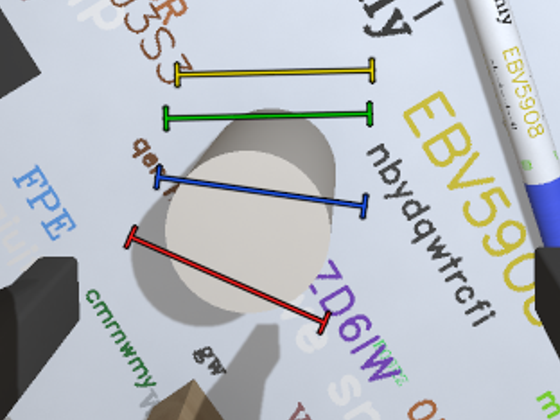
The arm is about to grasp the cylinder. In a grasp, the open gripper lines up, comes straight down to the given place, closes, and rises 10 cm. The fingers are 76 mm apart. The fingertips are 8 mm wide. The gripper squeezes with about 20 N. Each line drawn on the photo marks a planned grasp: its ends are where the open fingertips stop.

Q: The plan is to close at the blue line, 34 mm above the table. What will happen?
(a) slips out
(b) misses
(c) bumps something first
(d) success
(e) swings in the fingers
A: d
